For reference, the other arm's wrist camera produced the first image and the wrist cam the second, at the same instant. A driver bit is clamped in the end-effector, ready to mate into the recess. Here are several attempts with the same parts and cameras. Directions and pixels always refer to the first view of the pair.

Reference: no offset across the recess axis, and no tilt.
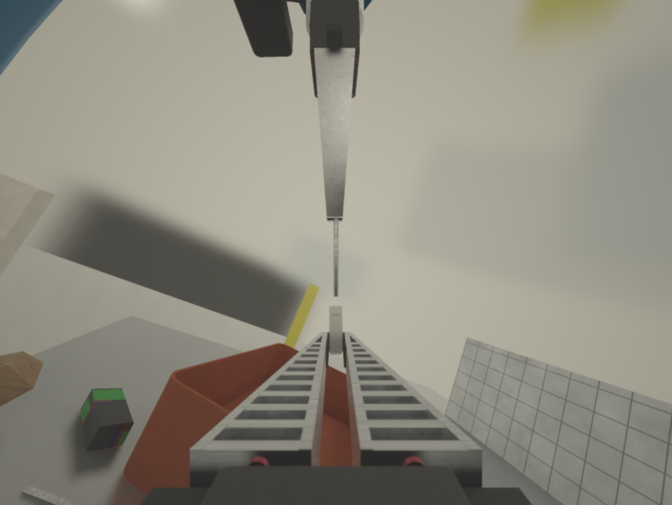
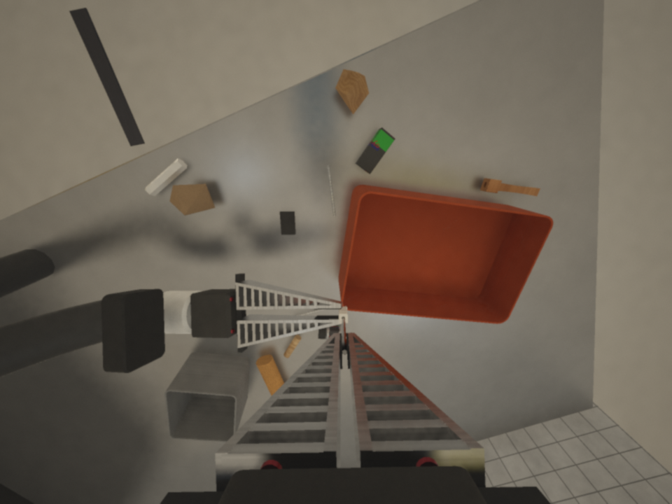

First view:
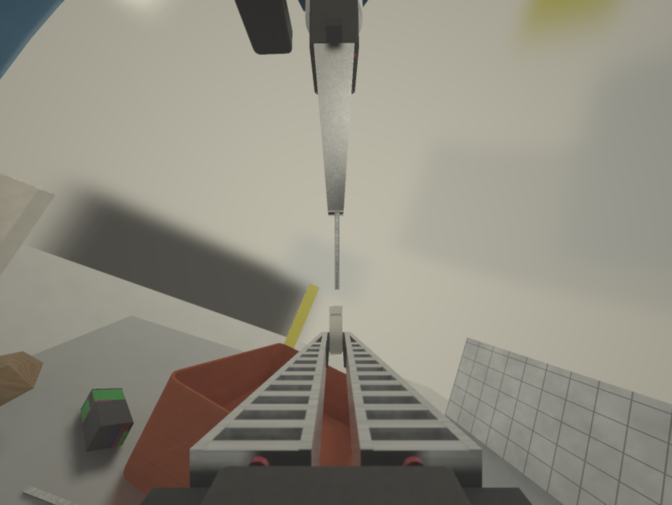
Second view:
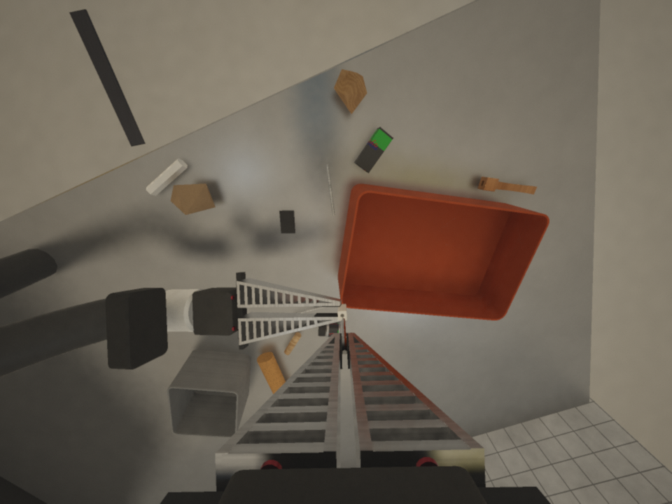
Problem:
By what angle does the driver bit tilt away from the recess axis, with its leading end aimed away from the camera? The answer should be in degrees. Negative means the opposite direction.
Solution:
0
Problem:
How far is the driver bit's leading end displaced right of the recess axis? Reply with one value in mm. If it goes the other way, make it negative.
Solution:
0.8
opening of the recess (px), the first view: (335, 305)
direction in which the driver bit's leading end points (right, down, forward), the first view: [0.00, 0.99, -0.14]
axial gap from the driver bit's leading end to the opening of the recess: 11.0 mm

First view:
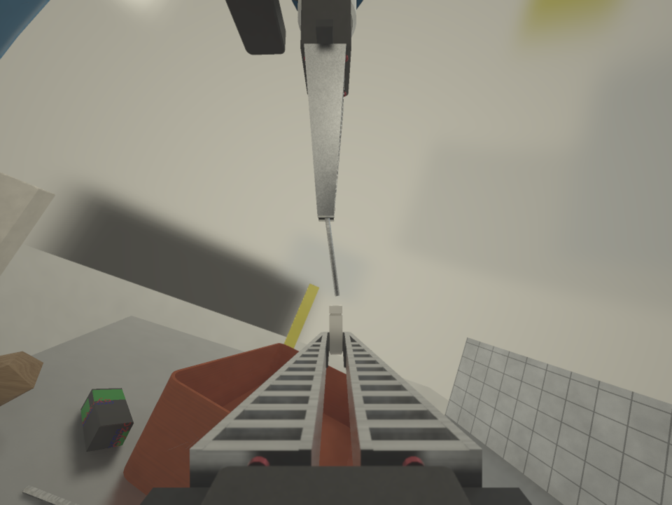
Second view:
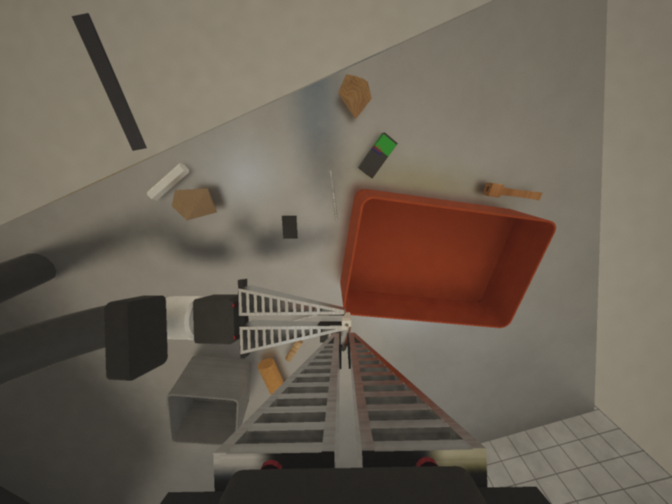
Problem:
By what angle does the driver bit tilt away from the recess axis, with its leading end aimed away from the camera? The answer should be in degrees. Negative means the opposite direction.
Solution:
5
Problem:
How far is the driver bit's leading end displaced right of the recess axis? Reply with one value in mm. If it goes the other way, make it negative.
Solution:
1.0
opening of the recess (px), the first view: (335, 305)
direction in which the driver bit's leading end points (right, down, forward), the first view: [0.13, 0.99, -0.05]
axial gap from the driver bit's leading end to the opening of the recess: 6.5 mm

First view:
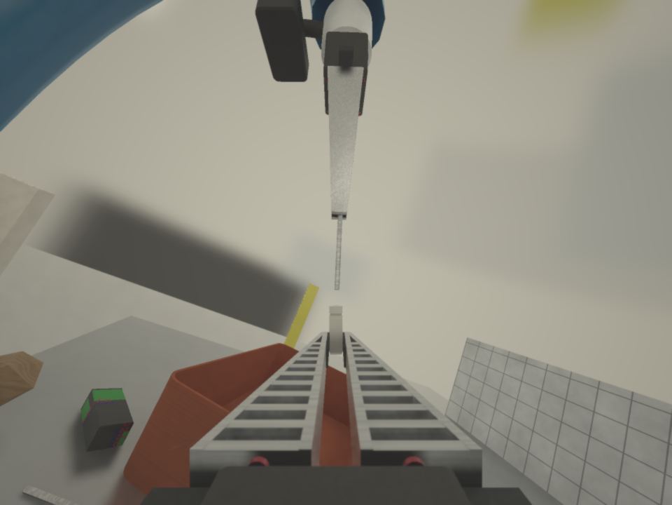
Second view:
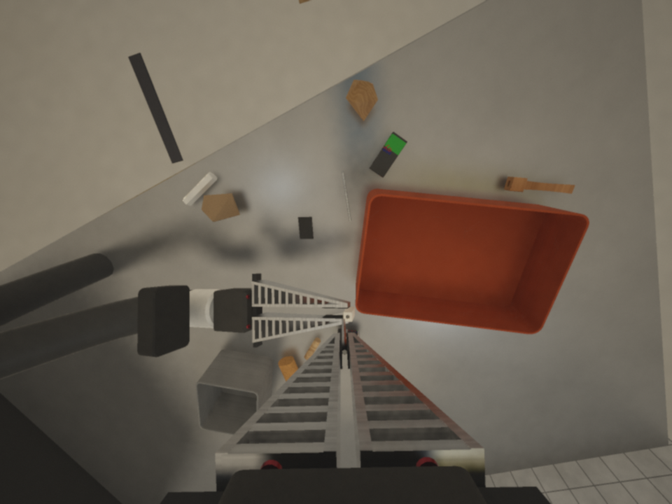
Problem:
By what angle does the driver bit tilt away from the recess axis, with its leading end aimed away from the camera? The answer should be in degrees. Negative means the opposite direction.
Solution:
-8
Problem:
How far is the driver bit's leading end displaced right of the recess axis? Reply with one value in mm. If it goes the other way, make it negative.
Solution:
0.7
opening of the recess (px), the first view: (335, 305)
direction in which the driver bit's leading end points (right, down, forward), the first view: [-0.05, 0.96, -0.28]
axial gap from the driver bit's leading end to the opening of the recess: 11.0 mm

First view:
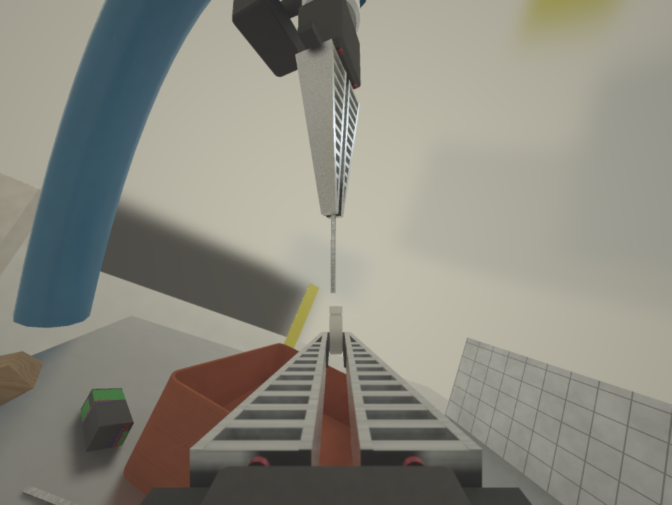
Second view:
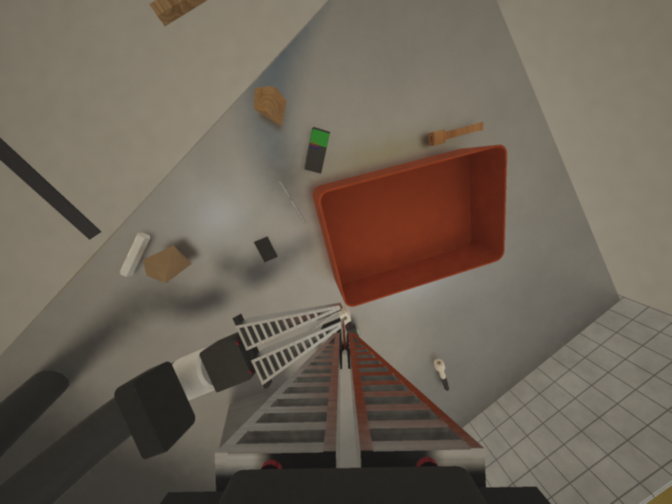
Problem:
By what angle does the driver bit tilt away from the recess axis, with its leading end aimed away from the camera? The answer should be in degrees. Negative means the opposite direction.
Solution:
-1
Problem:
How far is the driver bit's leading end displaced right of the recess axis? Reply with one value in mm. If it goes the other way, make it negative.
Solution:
-2.0
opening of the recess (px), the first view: (335, 305)
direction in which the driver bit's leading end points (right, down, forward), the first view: [0.00, 0.99, -0.15]
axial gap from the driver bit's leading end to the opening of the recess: 8.6 mm
